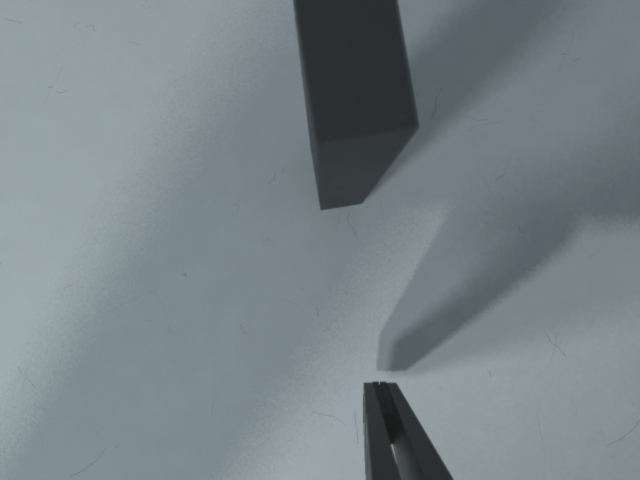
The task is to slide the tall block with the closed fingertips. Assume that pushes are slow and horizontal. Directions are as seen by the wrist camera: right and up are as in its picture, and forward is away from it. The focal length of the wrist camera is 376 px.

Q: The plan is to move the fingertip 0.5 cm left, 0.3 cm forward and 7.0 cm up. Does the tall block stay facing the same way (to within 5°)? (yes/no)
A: no

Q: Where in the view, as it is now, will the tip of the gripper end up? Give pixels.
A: (362, 191)

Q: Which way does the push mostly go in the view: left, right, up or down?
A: up

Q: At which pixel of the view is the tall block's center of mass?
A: (341, 142)
